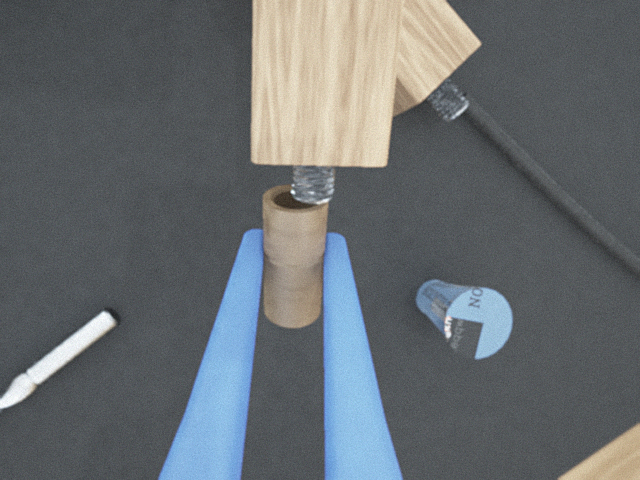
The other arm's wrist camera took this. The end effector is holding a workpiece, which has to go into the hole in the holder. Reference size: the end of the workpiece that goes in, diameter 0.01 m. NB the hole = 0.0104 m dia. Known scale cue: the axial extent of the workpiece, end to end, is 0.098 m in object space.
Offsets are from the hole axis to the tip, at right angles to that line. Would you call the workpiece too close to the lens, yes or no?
No

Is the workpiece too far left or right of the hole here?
right
